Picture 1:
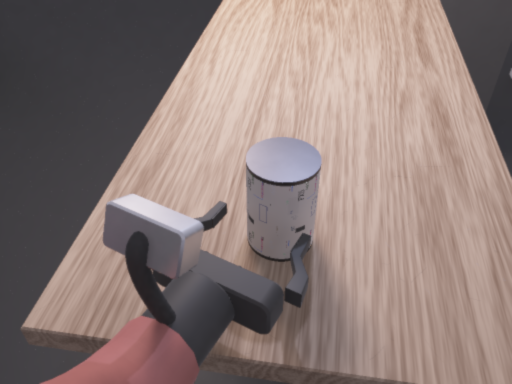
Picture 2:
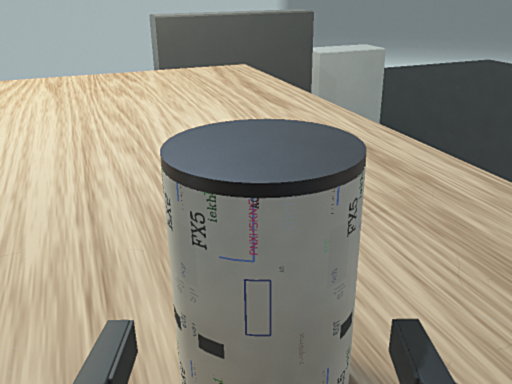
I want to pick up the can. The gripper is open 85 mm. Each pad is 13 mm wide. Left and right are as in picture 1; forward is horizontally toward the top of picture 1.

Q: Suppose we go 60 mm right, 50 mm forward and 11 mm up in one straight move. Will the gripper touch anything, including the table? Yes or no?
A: Yes
